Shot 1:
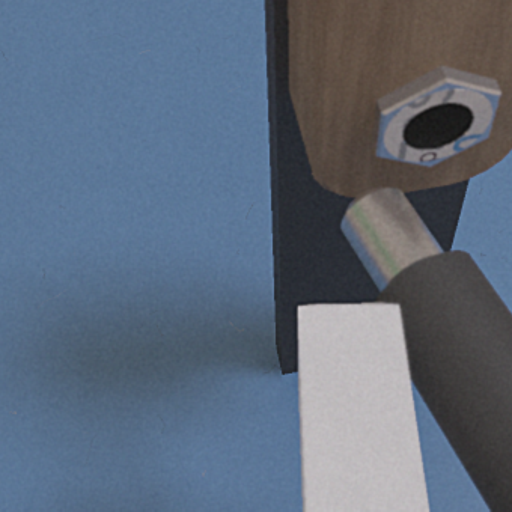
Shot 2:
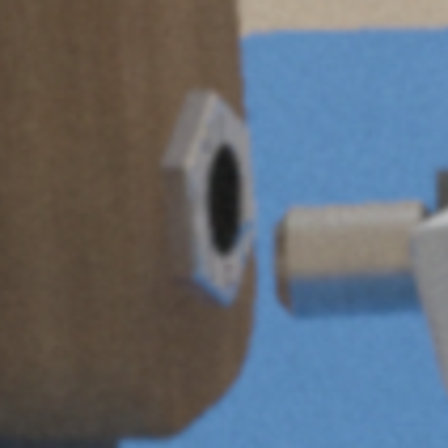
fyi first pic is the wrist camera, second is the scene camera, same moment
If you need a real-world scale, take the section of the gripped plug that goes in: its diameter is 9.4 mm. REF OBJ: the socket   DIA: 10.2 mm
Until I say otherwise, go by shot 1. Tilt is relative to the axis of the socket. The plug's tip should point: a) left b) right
b
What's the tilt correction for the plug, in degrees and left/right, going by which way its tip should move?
13° right
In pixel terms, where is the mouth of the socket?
(438, 126)
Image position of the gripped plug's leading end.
(367, 204)
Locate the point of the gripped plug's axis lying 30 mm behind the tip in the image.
(494, 397)
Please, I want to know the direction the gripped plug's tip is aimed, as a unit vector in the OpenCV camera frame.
[-0.42, -0.71, 0.57]
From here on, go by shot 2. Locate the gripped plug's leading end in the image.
(276, 265)
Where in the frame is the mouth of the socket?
(224, 200)
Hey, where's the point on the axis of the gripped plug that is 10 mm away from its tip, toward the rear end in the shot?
(393, 258)
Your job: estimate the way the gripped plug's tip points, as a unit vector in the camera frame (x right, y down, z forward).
[-0.99, 0.04, 0.11]
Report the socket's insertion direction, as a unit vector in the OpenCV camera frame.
[-0.94, -0.05, 0.33]
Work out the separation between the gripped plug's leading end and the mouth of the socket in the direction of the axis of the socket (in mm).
8.7 mm
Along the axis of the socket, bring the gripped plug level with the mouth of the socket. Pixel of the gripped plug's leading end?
(180, 264)
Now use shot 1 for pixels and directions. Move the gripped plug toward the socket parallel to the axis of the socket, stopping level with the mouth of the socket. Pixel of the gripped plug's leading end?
(351, 153)
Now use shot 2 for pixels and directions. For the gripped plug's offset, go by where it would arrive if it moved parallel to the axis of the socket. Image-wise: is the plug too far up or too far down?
Too far down
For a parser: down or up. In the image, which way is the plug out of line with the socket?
down
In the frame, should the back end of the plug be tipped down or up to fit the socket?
down
